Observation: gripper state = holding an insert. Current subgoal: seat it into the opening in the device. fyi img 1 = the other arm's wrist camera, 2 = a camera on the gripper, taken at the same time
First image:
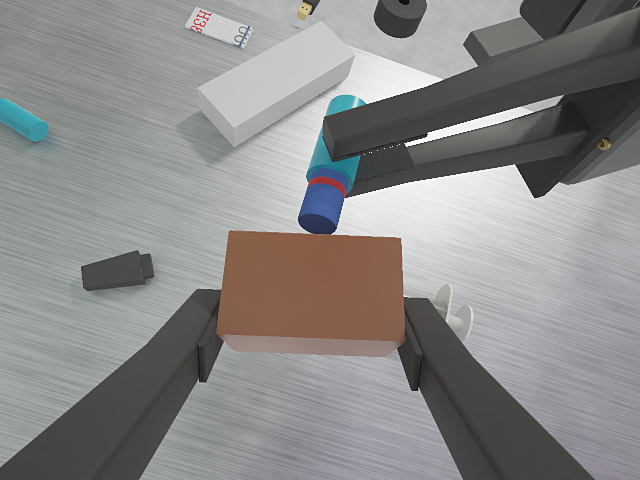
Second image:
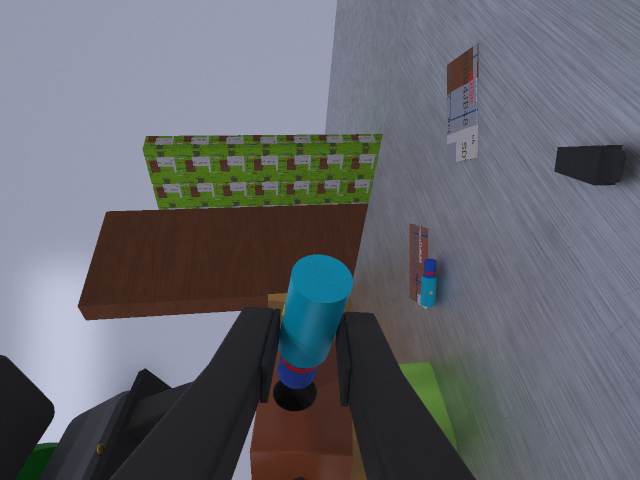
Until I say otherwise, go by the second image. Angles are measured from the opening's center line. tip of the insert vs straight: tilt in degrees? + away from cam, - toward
+12°

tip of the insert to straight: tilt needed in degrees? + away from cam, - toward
-12°

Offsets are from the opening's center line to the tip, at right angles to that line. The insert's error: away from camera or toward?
Away from the camera.

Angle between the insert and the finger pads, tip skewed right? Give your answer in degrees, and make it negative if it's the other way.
-7

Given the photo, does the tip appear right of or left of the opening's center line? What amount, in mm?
0 mm
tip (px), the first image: (316, 224)
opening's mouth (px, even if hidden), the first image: (322, 249)
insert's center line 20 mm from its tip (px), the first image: (332, 170)
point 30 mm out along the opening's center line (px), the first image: (325, 156)
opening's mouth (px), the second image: (294, 392)
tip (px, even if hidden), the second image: (296, 371)
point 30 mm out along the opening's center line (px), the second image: (296, 321)
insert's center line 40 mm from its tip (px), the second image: (318, 292)
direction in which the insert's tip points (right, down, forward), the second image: [-0.17, 0.69, 0.70]
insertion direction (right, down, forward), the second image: [-0.05, 0.83, 0.55]
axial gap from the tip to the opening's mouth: 7 mm
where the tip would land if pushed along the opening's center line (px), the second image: (295, 387)
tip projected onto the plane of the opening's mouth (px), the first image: (315, 249)

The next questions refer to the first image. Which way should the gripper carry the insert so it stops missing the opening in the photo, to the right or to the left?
It should carry it to the right.

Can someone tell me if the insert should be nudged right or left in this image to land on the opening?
It should be nudged right.
